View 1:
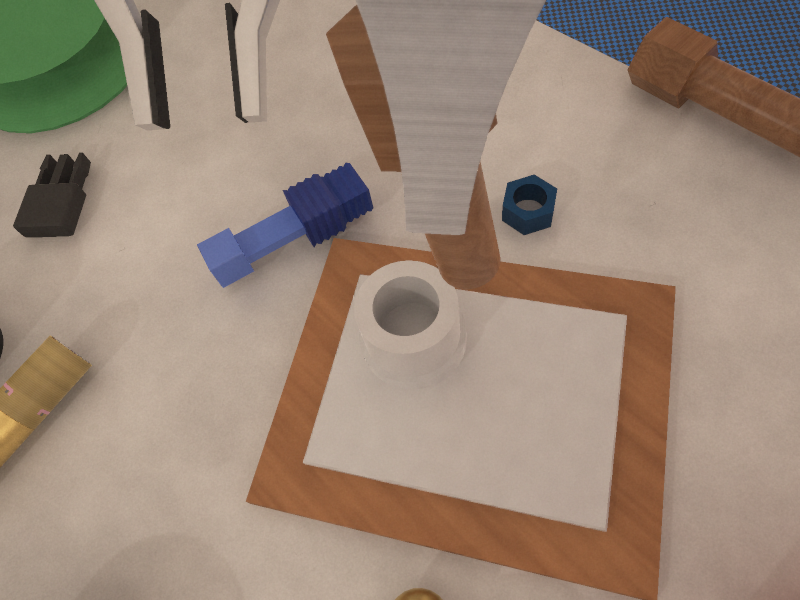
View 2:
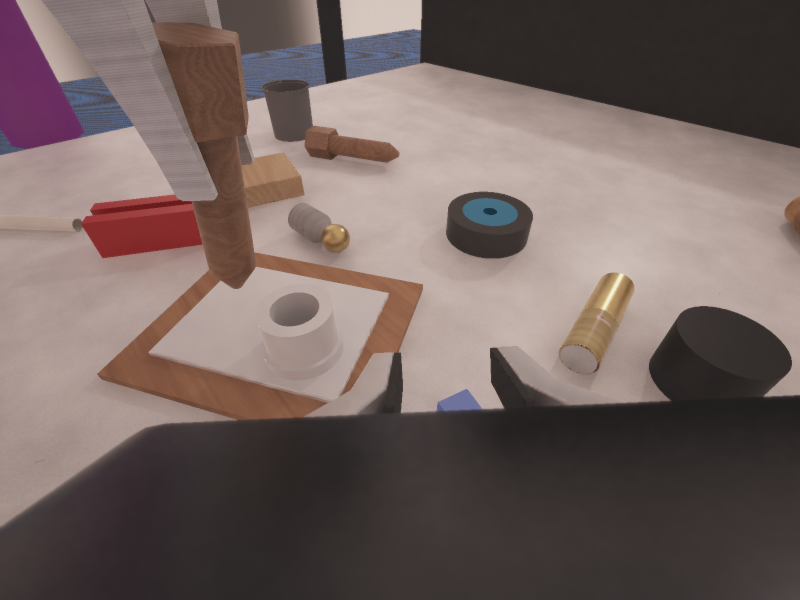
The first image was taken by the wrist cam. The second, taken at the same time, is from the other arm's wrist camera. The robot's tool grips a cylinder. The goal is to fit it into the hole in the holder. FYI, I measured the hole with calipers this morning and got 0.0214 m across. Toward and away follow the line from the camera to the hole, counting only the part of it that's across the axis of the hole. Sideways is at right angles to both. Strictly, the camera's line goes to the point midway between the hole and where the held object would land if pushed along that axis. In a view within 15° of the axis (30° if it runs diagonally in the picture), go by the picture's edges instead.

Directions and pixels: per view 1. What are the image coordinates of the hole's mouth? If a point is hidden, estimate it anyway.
(405, 305)

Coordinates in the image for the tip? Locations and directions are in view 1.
(474, 279)

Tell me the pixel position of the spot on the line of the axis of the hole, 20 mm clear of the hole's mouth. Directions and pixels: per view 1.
(398, 273)

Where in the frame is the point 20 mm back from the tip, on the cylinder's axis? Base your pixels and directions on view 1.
(463, 243)

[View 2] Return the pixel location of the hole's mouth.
(294, 308)

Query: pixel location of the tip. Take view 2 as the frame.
(236, 285)

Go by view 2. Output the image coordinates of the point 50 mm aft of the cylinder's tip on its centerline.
(214, 172)

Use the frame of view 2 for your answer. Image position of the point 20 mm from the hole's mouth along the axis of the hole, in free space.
(285, 272)

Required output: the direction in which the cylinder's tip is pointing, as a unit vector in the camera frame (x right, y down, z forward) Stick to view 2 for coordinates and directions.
[-0.13, 0.74, 0.66]

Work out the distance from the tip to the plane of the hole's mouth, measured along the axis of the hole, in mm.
13 mm

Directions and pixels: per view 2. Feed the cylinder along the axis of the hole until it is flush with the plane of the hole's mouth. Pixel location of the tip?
(245, 307)

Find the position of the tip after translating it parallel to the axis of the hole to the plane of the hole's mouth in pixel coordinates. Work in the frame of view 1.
(474, 300)

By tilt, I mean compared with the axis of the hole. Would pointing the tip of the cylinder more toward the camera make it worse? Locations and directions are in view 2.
No

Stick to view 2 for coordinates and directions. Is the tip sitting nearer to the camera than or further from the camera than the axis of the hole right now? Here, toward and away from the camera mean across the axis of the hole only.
Further

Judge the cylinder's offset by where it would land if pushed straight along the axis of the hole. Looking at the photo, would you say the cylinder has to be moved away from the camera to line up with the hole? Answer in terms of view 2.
No

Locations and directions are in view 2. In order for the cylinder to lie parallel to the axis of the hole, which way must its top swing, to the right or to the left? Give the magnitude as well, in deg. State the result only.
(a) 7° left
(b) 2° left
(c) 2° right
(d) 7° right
a

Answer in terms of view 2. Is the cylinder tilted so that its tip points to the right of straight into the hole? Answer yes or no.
no
